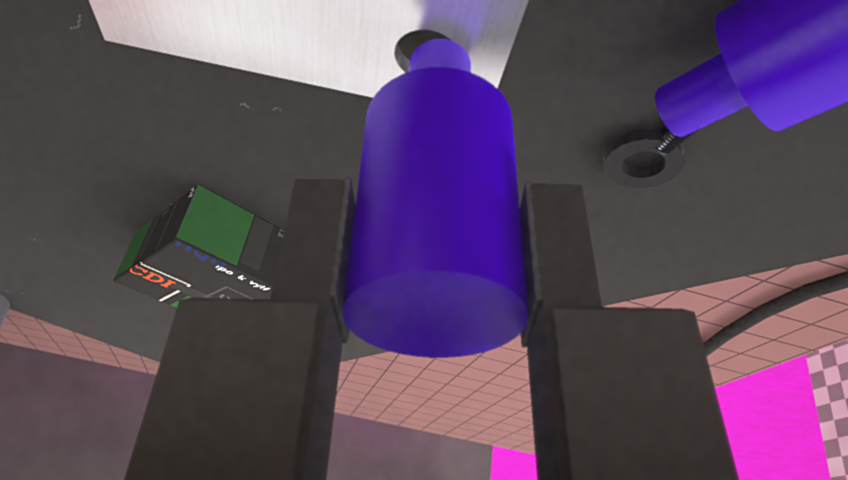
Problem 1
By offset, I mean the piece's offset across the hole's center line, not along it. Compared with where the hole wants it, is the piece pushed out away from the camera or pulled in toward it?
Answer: Pulled in

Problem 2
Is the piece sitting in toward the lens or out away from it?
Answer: in

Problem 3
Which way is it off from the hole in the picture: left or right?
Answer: Right

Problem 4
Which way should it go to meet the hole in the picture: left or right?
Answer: Left

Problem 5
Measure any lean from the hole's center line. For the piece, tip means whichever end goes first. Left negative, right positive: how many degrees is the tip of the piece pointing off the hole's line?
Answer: -6°

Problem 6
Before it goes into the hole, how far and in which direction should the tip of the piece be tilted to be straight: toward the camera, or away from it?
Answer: 5° toward the camera

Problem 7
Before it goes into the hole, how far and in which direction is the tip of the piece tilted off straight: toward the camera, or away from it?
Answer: 5° away from the camera

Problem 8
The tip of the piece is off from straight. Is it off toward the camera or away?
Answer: away
